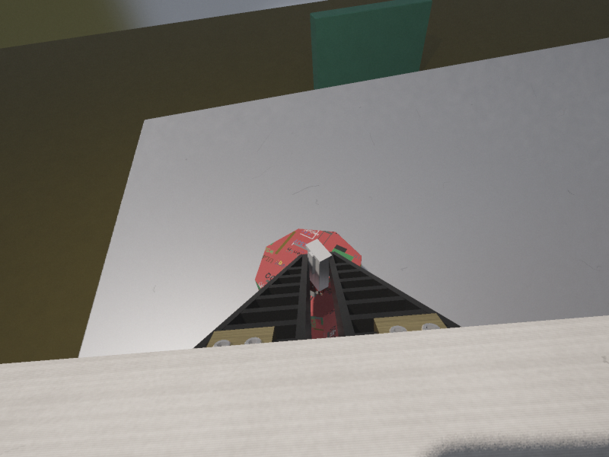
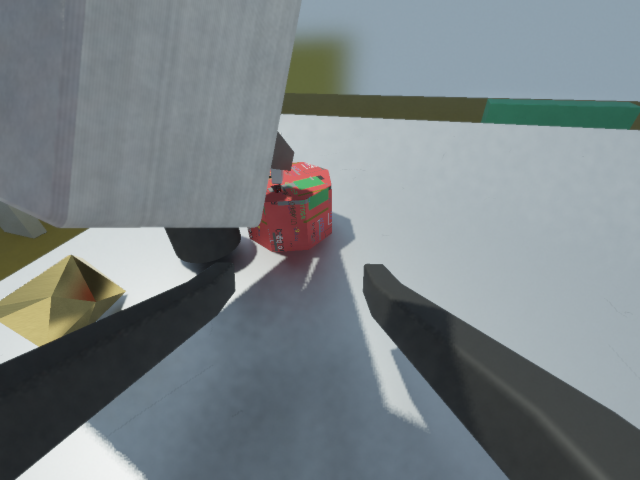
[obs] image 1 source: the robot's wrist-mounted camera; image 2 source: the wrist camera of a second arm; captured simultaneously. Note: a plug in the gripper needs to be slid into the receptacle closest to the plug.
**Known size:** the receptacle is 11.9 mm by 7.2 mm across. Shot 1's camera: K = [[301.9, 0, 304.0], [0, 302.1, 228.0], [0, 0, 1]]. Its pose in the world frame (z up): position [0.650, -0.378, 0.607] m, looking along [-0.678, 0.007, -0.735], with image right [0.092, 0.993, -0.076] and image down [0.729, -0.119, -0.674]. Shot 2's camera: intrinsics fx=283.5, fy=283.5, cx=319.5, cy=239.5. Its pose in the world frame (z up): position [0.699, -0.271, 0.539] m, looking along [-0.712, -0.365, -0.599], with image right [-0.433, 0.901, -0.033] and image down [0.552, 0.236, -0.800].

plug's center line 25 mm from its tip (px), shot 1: x=318, y=254
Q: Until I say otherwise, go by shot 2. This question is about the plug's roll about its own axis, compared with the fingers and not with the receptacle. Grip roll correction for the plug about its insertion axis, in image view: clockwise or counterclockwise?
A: clockwise
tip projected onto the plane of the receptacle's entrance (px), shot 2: x=279, y=189
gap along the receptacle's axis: 7 mm
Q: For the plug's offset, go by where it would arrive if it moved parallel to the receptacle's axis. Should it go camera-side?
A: No.
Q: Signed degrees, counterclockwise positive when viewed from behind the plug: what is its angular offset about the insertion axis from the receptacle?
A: -25
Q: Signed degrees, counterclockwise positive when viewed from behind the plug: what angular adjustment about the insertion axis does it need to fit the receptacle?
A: +25
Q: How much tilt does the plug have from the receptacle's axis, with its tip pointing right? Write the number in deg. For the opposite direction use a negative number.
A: -3
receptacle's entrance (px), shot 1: x=315, y=286
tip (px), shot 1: x=318, y=281
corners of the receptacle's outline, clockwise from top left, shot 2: x=270, y=186, x=280, y=183, x=286, y=190, x=275, y=193
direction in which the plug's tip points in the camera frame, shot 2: [-0.02, 0.79, 0.61]
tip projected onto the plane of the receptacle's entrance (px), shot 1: x=318, y=288
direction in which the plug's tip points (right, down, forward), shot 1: [0.03, 0.69, 0.73]
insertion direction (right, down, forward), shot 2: [0.03, 0.80, 0.60]
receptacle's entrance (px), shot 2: x=278, y=188
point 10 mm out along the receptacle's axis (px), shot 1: x=314, y=277
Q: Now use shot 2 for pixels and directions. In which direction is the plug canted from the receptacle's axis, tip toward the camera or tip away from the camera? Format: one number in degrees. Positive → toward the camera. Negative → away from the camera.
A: -1
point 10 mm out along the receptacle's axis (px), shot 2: x=276, y=174
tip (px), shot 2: x=277, y=180
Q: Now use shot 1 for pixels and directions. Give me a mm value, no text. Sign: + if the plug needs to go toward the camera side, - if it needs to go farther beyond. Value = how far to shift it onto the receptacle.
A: -1
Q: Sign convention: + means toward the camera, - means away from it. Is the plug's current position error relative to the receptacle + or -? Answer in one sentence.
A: The error is +.
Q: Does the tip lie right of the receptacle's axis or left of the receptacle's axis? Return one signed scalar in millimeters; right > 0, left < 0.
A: 2
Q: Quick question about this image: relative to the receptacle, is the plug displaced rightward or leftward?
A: It's displaced rightward.
